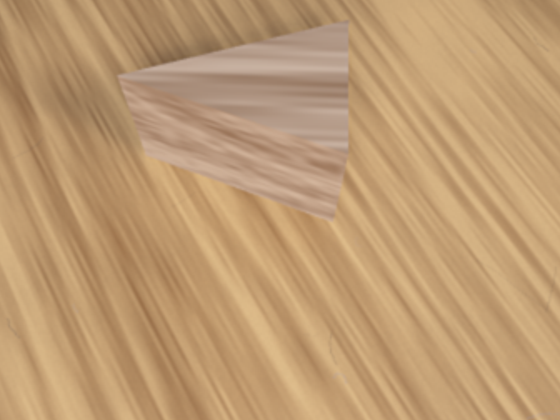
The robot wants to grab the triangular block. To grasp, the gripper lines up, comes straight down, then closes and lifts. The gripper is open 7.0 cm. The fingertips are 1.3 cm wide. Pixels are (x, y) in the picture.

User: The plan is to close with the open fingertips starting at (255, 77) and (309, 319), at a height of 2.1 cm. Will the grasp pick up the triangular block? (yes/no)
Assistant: yes
